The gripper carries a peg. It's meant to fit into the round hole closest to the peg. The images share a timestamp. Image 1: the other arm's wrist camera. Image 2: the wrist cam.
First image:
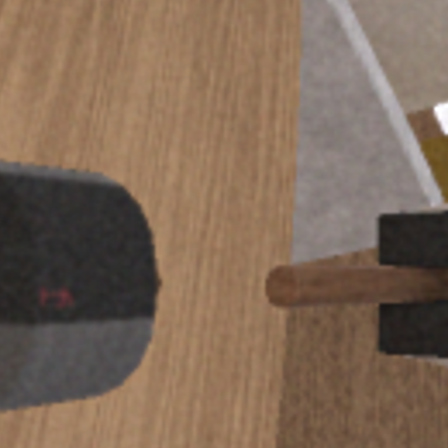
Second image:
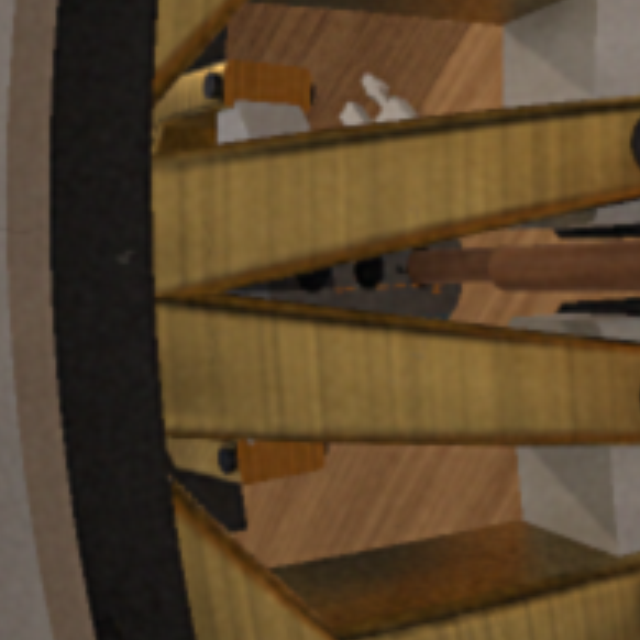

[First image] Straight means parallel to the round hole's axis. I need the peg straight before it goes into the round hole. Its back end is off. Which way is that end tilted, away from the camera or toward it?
Toward the camera.
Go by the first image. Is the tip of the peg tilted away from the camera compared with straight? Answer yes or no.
yes
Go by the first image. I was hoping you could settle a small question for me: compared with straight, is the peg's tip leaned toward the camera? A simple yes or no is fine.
No
